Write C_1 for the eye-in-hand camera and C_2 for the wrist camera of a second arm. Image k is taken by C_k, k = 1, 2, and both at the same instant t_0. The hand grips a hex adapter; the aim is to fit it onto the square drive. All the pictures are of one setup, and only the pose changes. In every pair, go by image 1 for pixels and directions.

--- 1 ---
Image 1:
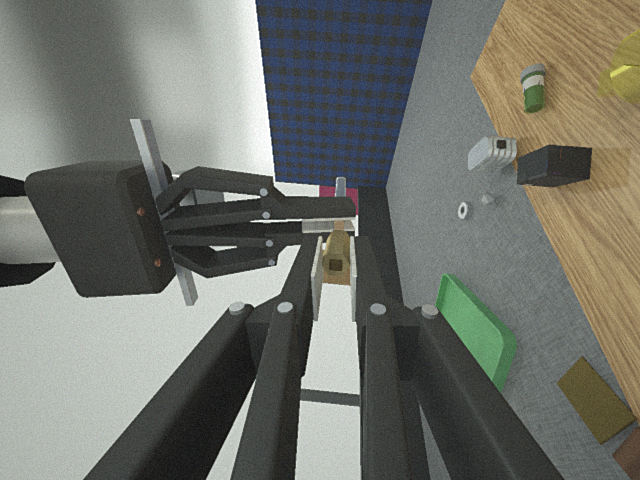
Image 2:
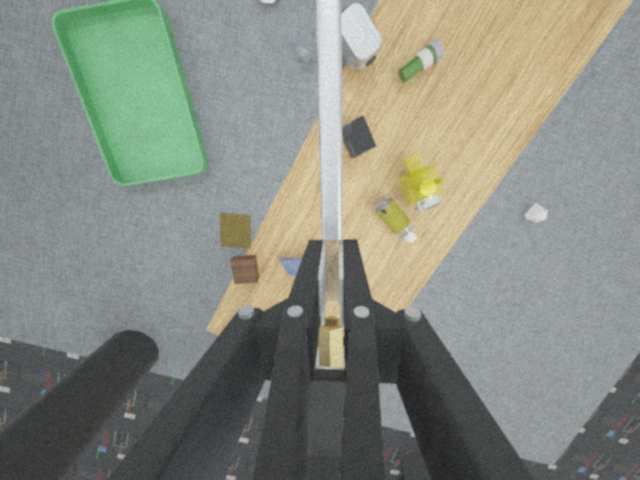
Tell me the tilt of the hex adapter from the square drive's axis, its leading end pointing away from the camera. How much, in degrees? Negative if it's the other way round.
-0.1
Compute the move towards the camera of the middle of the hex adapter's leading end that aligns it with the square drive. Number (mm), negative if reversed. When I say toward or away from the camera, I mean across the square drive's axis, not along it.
1.6
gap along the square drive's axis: 15.0 mm

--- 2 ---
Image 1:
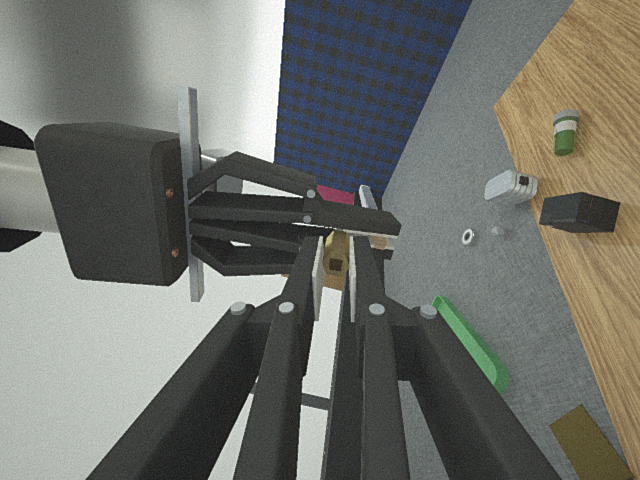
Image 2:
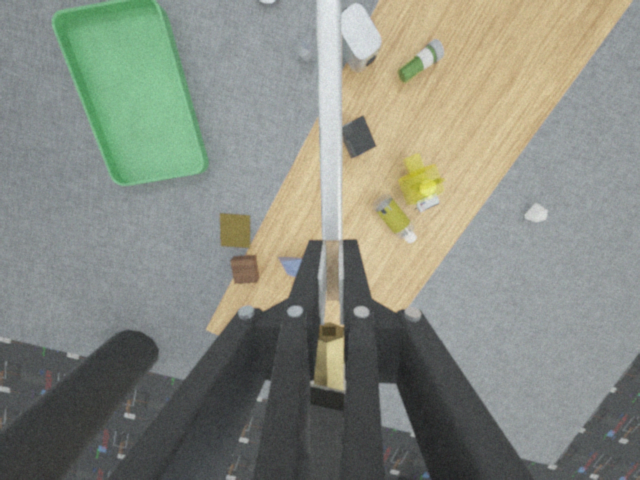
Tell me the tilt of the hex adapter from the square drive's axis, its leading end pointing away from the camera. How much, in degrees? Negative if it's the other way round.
0.6
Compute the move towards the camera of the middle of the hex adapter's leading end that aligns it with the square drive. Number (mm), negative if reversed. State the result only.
-7.3
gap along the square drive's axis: 1.1 mm

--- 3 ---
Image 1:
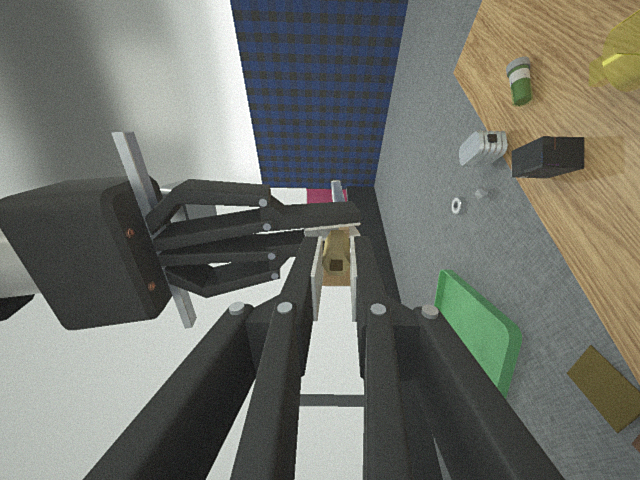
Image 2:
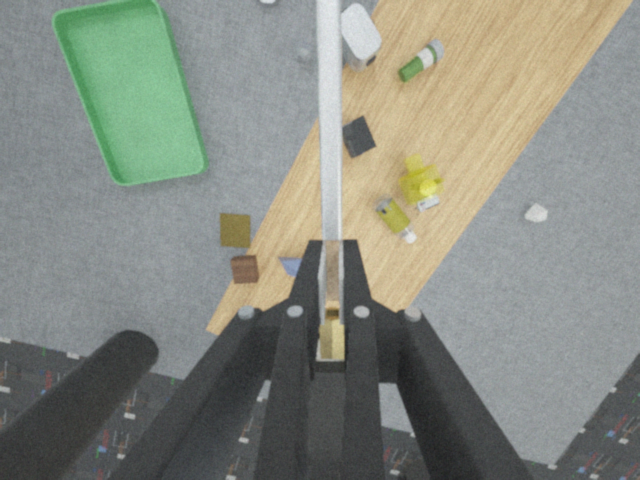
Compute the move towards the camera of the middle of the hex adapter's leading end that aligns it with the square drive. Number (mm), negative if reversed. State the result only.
0.0
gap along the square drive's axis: 6.0 mm

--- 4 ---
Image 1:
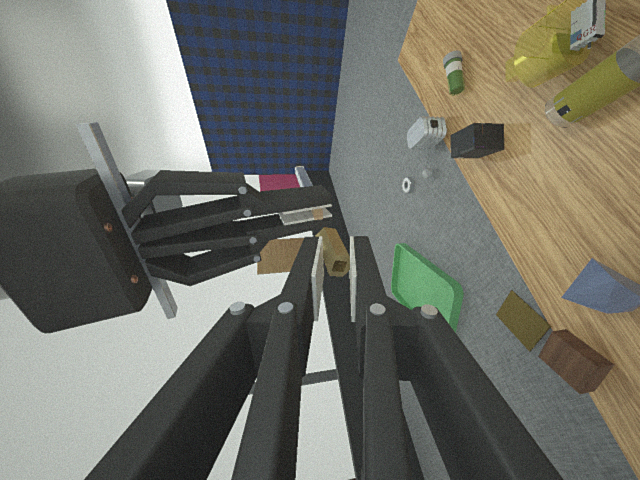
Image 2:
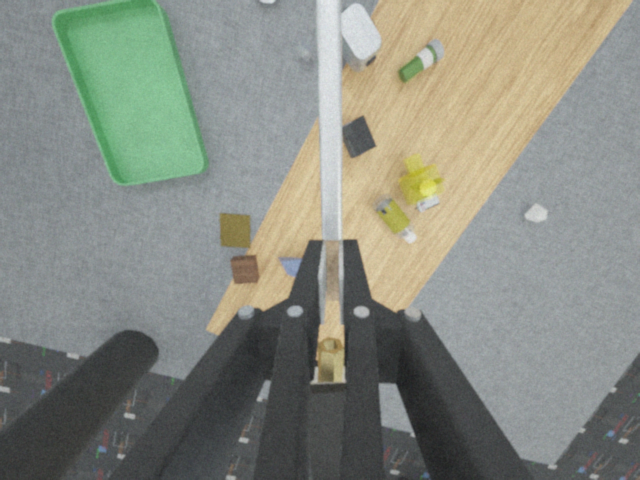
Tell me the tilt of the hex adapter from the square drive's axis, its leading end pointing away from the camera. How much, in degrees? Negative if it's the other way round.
-2.8
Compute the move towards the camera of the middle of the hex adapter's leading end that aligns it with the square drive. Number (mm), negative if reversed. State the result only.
1.7
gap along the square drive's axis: 29.2 mm

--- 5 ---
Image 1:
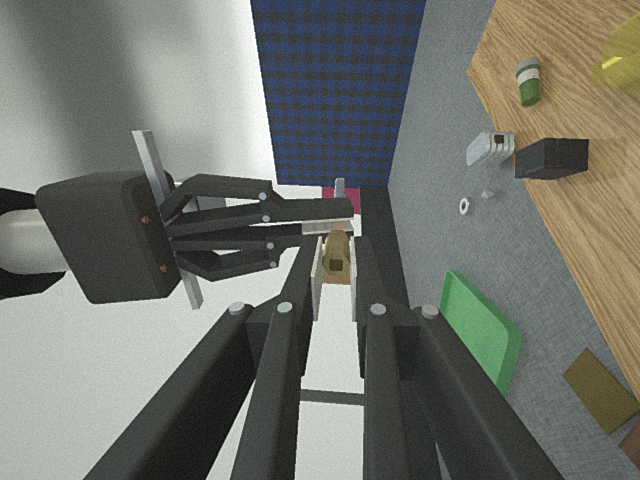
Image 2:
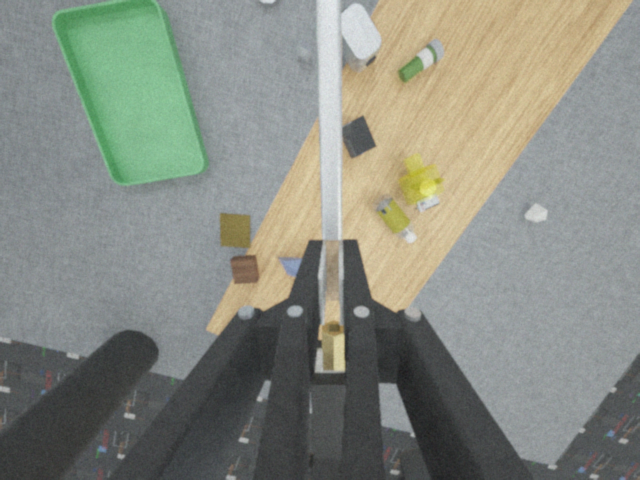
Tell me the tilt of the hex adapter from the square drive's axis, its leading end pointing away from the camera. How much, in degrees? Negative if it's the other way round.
0.0
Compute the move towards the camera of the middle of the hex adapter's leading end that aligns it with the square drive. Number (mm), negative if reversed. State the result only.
0.0
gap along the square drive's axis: 18.1 mm

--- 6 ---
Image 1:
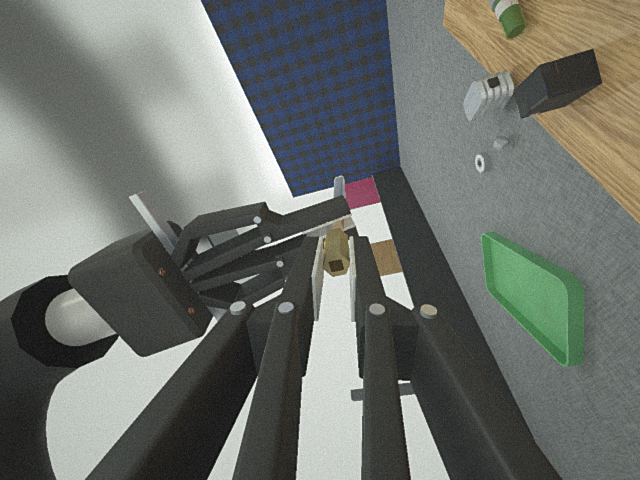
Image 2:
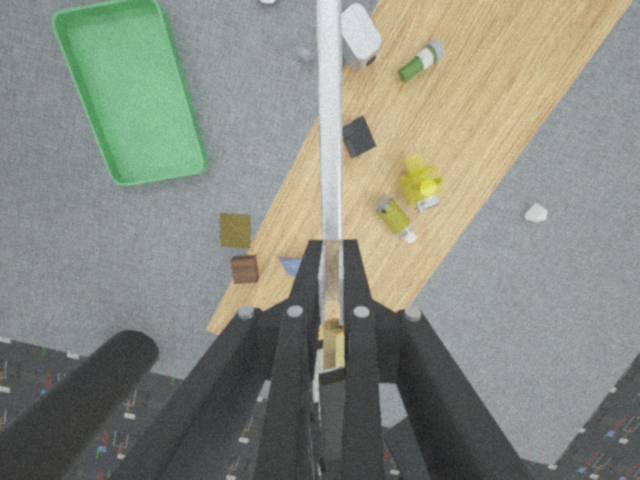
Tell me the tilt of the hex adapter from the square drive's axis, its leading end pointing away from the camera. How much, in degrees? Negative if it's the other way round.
-1.8
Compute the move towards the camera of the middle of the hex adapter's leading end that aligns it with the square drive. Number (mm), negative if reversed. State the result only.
-0.6
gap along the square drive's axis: 15.7 mm
